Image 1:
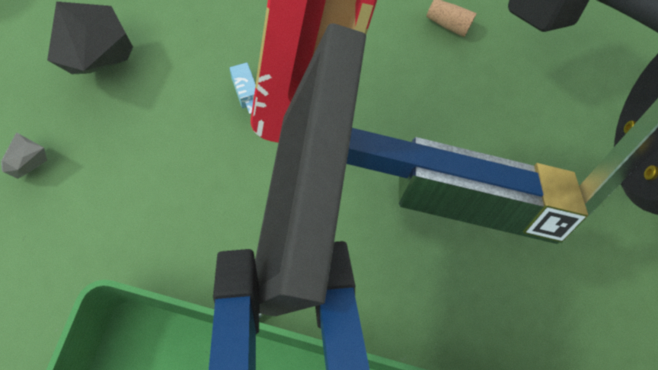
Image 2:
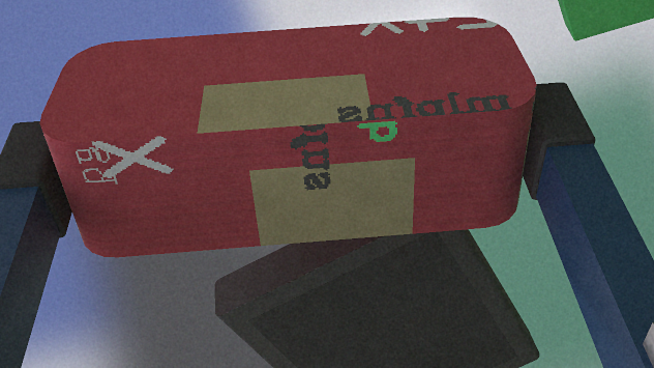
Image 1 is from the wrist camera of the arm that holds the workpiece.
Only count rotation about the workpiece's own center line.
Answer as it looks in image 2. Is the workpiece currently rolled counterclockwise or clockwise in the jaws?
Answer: Counterclockwise
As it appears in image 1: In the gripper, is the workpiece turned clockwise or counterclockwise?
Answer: Clockwise
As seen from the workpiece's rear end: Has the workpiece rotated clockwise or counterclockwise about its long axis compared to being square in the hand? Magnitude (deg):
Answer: 15° clockwise
